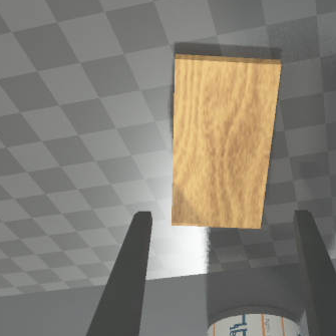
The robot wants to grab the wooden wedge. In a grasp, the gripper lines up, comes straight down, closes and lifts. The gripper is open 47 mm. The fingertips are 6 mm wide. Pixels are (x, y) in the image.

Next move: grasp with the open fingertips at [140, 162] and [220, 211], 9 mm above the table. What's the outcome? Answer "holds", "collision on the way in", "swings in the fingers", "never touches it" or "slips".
slips
